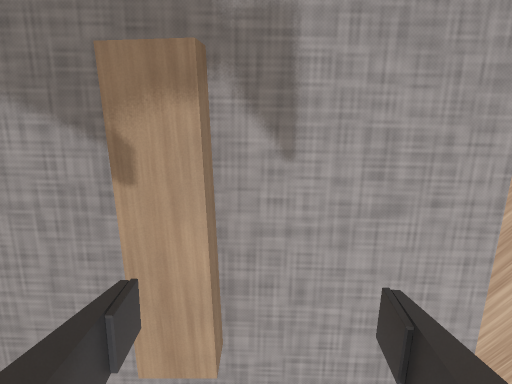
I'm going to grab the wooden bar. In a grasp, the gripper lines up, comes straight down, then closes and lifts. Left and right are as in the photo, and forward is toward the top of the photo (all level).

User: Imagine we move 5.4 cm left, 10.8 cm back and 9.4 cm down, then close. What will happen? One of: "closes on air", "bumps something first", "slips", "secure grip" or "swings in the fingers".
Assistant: closes on air

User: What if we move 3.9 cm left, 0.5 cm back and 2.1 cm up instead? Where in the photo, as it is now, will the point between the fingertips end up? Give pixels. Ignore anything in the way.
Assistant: (93, 373)

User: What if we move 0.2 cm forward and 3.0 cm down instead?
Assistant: (260, 256)

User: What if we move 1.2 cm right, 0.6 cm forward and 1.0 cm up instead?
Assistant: (303, 309)
